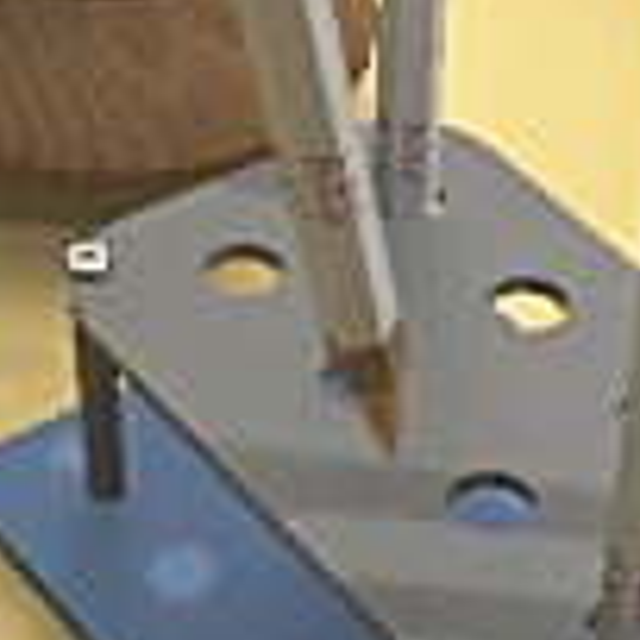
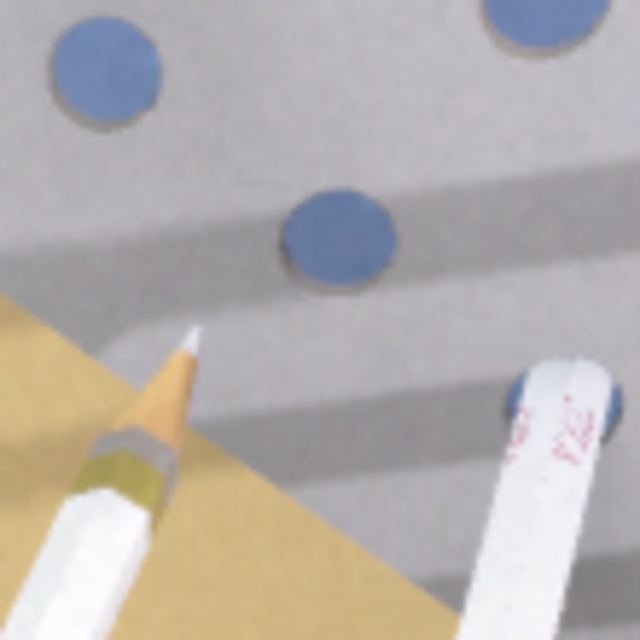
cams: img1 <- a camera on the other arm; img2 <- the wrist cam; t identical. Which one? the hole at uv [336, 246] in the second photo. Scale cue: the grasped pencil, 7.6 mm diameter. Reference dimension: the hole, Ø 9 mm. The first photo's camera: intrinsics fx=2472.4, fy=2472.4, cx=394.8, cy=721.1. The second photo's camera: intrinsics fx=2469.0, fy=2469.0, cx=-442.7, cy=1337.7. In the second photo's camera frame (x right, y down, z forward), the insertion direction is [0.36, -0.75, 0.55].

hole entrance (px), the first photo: [490, 500]
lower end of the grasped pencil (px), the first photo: [393, 460]
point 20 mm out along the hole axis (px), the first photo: [502, 353]
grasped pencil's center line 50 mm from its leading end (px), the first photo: [307, 105]
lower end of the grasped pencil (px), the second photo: [199, 328]
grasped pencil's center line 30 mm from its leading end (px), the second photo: [70, 601]
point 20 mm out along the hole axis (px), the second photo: [287, 379]
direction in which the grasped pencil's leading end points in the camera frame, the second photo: [0.42, -0.84, 0.34]
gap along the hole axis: 6.1 mm
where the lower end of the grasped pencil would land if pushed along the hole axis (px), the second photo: [215, 290]
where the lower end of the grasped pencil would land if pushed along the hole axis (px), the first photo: [392, 503]
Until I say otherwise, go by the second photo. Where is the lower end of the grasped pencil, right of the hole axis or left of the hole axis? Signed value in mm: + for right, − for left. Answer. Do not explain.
-7.9
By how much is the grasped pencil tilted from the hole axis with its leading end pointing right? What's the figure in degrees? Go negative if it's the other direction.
3
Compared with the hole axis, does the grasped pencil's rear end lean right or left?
left
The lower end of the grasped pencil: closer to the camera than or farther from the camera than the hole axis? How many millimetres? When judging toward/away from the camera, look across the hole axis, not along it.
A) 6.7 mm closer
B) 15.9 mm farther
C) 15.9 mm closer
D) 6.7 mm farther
D
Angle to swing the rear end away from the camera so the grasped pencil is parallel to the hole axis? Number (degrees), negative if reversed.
-14
